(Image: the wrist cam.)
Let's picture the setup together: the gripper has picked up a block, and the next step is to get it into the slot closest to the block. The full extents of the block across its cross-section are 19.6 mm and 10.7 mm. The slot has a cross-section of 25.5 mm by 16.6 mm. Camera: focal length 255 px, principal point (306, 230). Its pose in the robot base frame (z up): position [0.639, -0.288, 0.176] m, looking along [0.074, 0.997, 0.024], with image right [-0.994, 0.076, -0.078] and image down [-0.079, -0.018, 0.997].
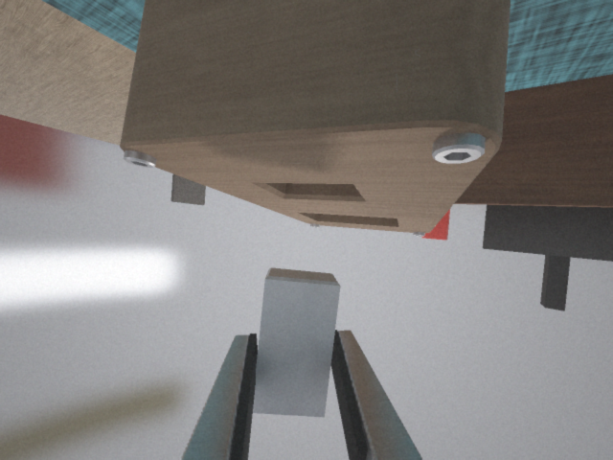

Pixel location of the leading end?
(302, 274)
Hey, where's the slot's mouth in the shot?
(311, 192)
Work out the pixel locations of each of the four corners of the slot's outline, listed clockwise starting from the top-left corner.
(257, 184), (350, 185), (361, 200), (284, 197)
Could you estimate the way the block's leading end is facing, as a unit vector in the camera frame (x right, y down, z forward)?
[0.11, -0.99, -0.07]
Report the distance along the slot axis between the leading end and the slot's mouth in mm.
23.2 mm
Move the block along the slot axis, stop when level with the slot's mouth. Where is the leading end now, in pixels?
(312, 193)
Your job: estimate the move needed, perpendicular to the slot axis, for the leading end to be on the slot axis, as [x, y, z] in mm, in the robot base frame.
[0.1, -0.3, 0.0]
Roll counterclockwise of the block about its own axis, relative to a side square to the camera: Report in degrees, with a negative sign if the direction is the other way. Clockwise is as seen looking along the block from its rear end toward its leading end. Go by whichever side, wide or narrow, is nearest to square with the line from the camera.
-4
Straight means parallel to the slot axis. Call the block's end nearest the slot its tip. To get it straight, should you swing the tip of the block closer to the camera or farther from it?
farther
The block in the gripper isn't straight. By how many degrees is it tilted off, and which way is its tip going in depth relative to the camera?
8°, tip toward the camera
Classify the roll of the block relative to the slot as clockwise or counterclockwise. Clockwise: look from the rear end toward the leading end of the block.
clockwise
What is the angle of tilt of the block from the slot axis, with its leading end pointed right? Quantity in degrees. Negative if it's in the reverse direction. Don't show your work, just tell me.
0
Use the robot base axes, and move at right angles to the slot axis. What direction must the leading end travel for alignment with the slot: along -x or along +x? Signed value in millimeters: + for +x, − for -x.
0.1
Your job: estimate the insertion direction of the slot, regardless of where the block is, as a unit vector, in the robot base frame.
[-0.03, 0.10, -0.99]
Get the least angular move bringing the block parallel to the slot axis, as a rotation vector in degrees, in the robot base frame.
[8, 0, 0]
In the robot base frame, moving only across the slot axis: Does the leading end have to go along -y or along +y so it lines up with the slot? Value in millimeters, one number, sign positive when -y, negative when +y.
0.3
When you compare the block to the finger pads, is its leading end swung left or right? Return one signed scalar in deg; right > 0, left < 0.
6
